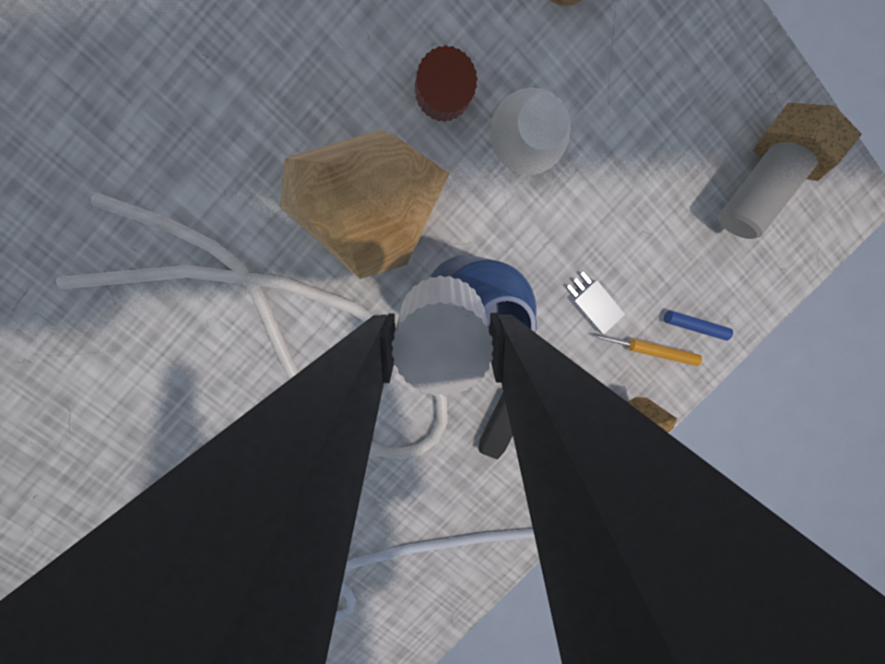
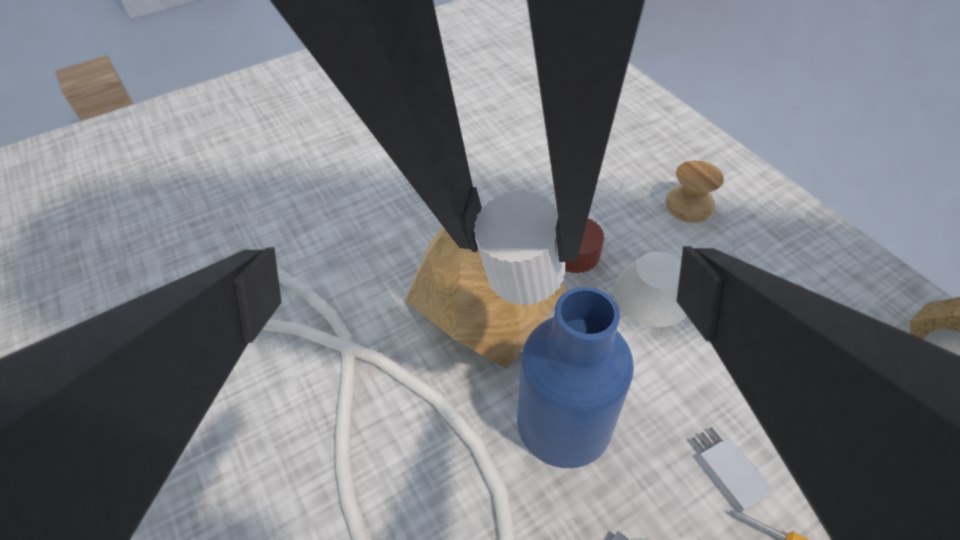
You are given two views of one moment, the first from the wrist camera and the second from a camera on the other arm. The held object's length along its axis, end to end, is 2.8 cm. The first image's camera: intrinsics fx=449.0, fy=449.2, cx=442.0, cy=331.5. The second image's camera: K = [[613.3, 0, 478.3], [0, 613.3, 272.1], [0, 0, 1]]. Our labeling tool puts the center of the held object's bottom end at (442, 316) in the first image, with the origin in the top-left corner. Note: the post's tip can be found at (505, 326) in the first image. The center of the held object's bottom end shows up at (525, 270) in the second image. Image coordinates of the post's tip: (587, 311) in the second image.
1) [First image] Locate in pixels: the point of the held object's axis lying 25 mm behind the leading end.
(442, 346)
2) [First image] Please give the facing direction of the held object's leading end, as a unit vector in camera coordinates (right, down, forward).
[0.00, -0.36, 0.93]
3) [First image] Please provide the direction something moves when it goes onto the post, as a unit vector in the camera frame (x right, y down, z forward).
[-0.11, -0.20, 0.97]
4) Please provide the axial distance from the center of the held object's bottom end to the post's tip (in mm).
9.1 mm
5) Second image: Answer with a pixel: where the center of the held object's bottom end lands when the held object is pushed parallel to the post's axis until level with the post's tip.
(524, 286)
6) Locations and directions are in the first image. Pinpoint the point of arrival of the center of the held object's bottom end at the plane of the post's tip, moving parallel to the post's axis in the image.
(439, 312)
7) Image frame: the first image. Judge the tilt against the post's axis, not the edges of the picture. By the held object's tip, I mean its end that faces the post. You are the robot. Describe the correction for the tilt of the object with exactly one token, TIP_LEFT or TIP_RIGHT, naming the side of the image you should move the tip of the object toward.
TIP_LEFT
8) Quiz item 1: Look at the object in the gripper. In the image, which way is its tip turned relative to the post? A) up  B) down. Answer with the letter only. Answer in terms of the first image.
A
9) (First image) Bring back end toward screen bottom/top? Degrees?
Toward screen top, 9°
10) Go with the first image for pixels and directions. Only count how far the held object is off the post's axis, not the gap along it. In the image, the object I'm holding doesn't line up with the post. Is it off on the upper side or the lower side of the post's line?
upper
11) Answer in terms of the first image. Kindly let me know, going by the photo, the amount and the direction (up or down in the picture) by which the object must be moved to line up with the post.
Down, 5.7 mm
